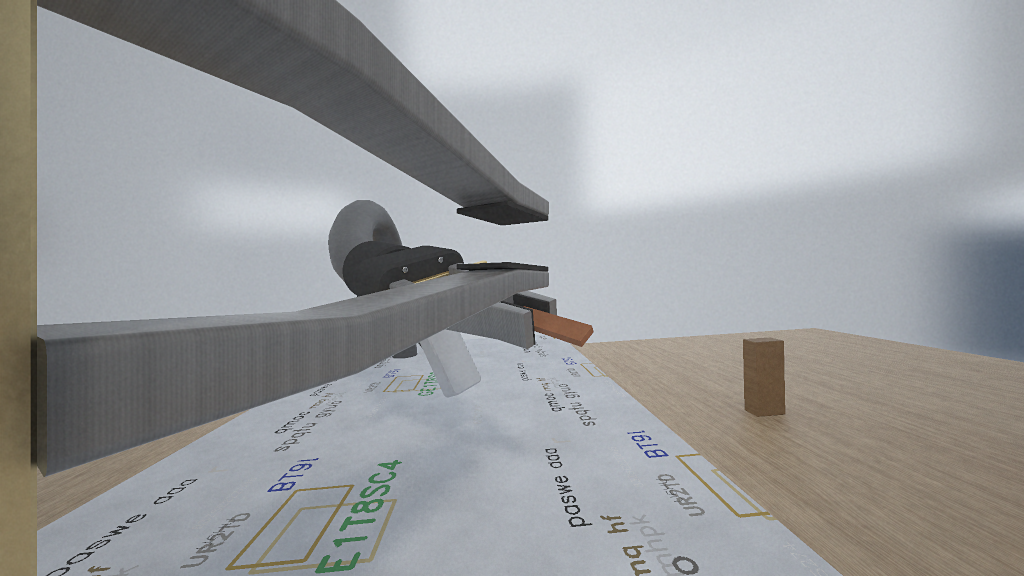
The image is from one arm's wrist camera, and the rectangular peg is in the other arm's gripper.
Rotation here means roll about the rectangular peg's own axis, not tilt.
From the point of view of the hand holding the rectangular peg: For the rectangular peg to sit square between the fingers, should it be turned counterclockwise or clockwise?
counterclockwise
